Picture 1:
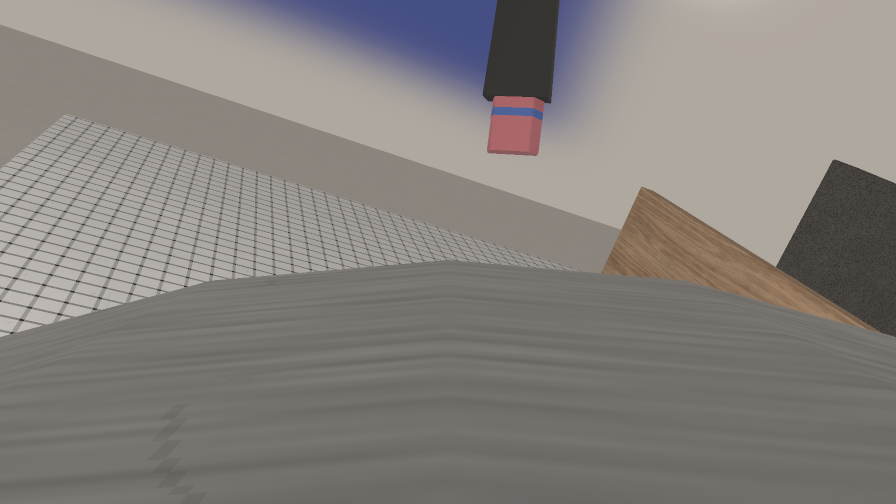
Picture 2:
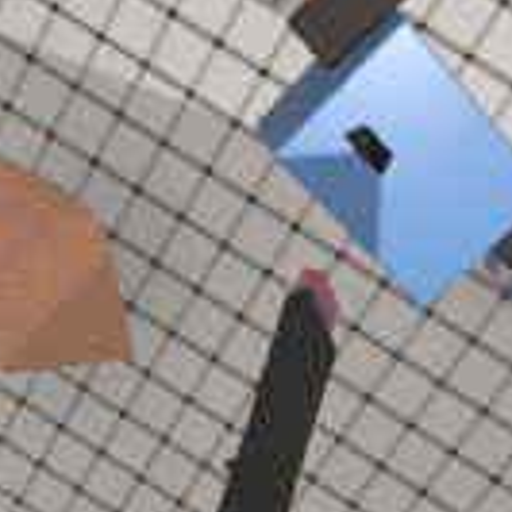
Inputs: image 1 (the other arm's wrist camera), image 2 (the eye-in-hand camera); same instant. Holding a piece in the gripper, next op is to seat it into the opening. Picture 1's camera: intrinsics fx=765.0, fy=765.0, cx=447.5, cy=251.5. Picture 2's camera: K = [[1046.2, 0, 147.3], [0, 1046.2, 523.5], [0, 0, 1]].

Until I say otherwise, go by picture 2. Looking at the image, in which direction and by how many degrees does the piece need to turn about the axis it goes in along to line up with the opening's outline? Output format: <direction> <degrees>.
counterclockwise 20
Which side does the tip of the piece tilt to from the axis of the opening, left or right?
Right
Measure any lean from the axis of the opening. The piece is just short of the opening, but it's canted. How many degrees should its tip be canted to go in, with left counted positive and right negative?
+18°
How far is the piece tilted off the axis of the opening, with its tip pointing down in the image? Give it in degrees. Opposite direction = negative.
-9
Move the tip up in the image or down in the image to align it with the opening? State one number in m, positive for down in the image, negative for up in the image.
-0.0088
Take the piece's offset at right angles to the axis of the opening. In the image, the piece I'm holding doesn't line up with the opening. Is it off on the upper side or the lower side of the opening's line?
lower
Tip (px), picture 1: (510, 152)
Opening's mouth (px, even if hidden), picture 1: (506, 375)
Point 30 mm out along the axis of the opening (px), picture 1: (512, 107)
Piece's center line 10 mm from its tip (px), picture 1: (519, 72)
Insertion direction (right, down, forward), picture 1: [0.00, 0.96, 0.27]
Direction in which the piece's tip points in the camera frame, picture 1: [-0.12, 0.99, -0.07]
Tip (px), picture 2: (322, 290)
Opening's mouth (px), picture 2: (370, 148)
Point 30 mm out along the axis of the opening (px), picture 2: (437, 229)
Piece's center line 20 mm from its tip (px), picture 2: (289, 397)
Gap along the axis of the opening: 0.0235 m
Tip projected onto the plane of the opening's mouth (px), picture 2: (288, 219)
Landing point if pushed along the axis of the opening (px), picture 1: (506, 333)
